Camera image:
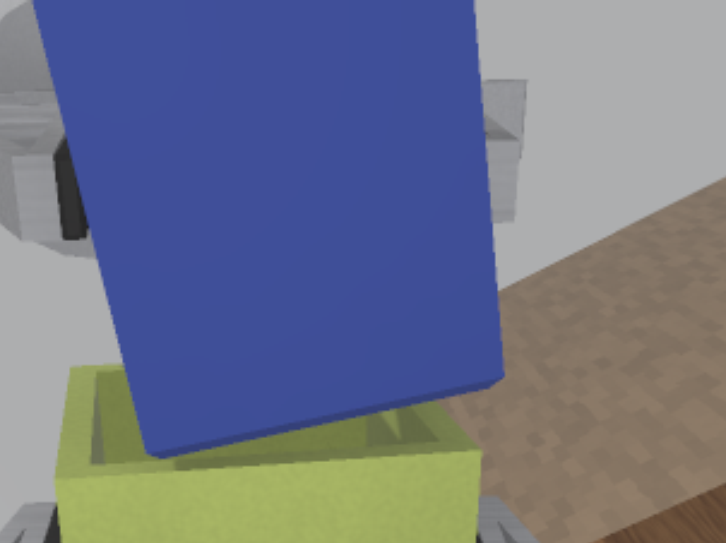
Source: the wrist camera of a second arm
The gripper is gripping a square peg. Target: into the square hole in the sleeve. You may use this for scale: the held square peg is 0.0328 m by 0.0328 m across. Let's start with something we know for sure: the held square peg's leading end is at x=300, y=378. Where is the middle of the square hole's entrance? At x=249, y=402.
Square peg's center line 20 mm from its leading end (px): x=265, y=175
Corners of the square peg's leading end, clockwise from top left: x=151, y=369, x=407, y=315, x=488, y=388, x=162, y=459
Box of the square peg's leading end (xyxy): [151, 315, 488, 459]
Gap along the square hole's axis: 4 mm
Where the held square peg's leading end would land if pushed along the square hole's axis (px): x=301, y=413
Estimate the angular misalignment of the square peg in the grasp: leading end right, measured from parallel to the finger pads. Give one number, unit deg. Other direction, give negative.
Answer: 9
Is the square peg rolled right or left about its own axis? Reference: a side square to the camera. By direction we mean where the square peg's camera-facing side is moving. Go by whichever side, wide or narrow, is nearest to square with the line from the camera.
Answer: Right
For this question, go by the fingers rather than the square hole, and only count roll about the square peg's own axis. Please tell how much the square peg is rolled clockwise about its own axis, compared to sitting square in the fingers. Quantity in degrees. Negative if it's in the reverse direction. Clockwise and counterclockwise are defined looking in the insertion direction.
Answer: 0
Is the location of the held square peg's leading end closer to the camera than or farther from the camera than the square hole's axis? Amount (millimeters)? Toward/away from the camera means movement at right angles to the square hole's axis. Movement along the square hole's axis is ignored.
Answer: 4 mm closer
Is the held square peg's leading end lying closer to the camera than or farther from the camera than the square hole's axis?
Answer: Closer
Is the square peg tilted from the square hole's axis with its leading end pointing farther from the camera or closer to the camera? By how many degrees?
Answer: 1 degree farther
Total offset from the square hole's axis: 7 mm
